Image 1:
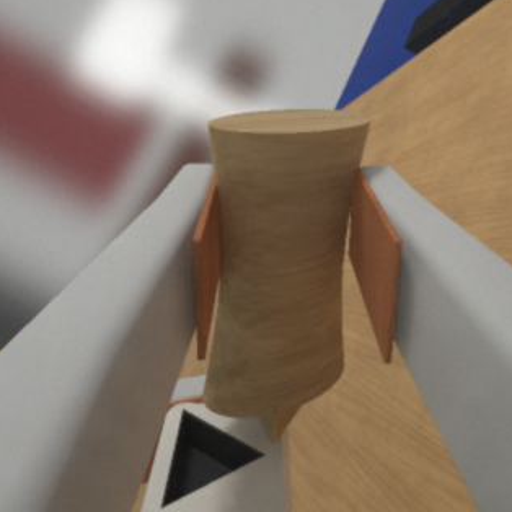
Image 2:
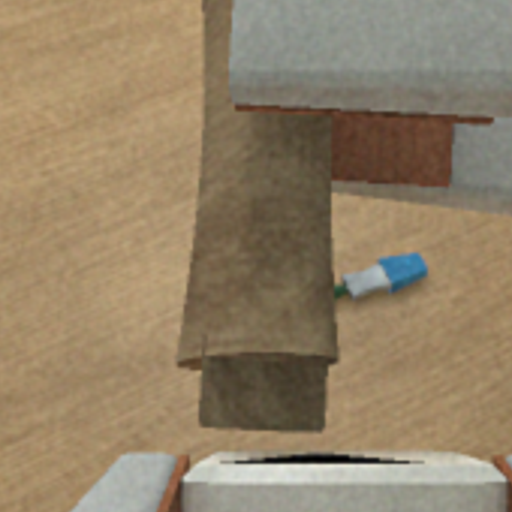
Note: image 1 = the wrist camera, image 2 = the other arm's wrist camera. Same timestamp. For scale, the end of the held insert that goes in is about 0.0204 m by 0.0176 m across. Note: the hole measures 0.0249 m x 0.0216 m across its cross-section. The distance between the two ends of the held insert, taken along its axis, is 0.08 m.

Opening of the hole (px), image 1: (203, 453)
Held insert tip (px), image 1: (274, 407)
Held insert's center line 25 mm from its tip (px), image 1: (280, 328)
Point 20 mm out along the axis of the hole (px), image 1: (202, 384)
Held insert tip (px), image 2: (248, 429)
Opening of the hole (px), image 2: (321, 459)
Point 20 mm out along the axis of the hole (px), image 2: (321, 307)
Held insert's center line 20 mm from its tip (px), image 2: (254, 300)
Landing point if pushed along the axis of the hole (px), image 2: (248, 451)
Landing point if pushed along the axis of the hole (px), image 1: (274, 418)

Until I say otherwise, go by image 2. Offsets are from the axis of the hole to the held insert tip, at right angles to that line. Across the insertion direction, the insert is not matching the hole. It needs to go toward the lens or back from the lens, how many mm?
Toward the lens, 18.1 mm.

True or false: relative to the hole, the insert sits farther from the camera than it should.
True

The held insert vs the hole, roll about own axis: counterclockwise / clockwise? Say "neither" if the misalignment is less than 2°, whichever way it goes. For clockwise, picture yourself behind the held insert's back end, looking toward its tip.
Counterclockwise

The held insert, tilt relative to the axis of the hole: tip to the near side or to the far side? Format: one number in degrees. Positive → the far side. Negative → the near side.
-3
